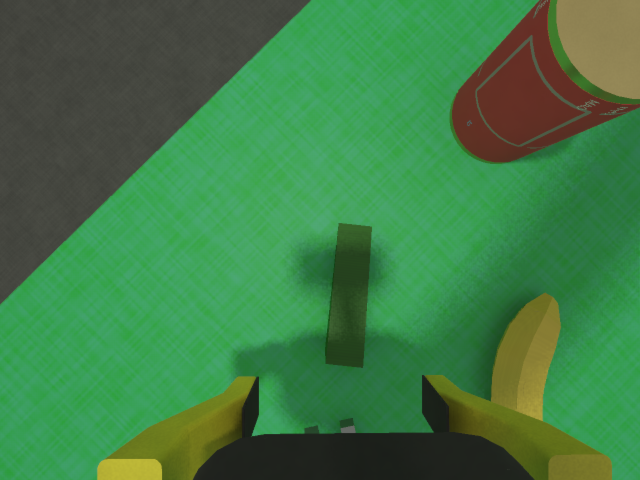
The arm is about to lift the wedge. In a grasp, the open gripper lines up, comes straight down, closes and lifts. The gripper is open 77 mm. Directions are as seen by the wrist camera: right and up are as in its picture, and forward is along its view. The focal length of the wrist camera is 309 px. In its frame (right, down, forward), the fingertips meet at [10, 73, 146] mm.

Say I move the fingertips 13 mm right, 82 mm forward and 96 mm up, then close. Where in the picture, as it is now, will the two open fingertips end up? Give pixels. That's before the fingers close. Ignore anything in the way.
[298, 209] and [402, 209]

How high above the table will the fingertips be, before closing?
16 mm

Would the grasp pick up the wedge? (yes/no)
no

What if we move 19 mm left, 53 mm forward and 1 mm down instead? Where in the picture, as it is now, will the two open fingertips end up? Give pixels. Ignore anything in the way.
[245, 356] and [365, 355]

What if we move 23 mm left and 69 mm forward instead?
[245, 345] and [356, 344]

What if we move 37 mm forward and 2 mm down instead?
[271, 367] and [401, 366]

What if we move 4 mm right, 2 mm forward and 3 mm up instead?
[269, 386] and [429, 385]
